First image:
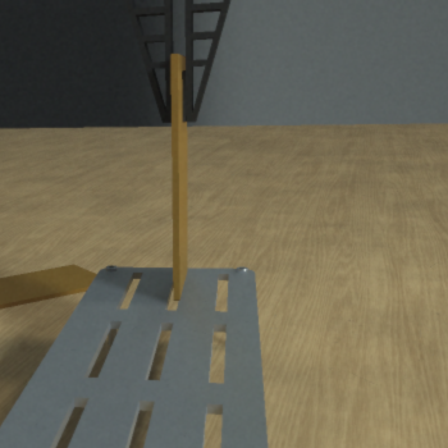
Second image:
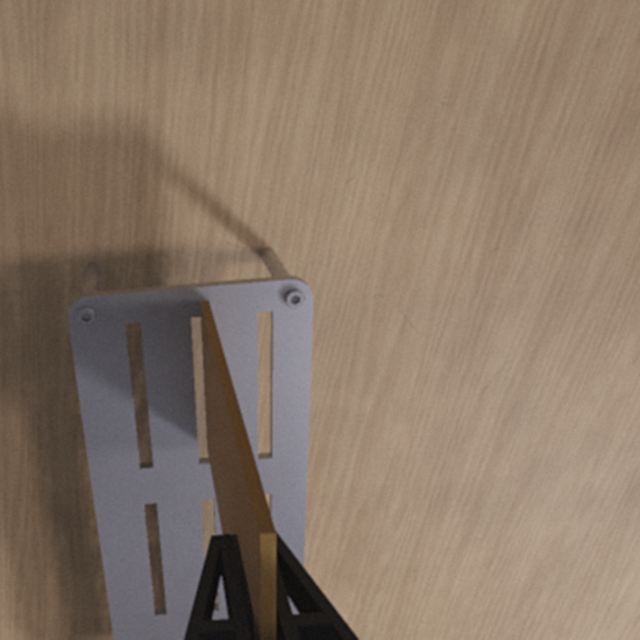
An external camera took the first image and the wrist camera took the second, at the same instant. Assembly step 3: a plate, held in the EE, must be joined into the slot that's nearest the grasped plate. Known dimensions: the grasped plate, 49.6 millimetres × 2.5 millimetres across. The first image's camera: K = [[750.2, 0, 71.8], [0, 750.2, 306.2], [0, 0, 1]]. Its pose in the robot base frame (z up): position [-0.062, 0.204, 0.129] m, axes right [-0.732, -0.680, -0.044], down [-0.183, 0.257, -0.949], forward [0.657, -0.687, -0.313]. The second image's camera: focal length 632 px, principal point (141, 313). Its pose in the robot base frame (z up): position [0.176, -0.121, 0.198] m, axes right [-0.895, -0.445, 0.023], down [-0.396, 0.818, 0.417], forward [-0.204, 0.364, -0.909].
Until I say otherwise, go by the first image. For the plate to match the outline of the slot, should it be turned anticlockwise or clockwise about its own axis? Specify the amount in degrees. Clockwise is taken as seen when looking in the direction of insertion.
0°

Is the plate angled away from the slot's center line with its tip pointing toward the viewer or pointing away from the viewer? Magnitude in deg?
Toward, 2°

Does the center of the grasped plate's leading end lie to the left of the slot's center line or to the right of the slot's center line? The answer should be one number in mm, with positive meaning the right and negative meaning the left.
2

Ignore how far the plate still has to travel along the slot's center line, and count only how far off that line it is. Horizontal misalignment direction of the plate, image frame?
right

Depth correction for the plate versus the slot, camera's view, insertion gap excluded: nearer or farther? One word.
nearer

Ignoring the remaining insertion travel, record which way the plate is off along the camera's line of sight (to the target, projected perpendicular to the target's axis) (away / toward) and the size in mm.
Away, 6 mm

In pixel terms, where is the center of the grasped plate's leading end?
(181, 284)

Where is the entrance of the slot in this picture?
(175, 290)

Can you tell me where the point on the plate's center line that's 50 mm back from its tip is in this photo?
(180, 163)

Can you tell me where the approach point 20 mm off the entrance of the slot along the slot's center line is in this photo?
(175, 243)

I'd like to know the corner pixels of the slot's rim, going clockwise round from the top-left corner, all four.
(175, 273), (185, 273), (176, 310), (164, 310)

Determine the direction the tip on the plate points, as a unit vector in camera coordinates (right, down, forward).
[0.05, 0.96, 0.28]

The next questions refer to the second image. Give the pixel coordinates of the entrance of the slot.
(202, 394)

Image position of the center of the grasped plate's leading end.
(207, 378)

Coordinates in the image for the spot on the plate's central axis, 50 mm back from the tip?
(231, 487)

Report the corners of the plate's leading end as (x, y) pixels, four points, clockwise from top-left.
(199, 300), (208, 300), (215, 447), (207, 448)

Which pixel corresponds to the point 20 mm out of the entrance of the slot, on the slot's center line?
(210, 433)

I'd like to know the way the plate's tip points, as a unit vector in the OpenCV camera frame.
[-0.01, -0.39, 0.92]

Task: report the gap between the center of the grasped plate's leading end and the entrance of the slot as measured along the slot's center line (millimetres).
1 mm

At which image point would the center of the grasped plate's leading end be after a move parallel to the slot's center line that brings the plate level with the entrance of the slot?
(207, 376)

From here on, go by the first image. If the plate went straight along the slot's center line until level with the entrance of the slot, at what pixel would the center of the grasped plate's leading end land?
(181, 286)
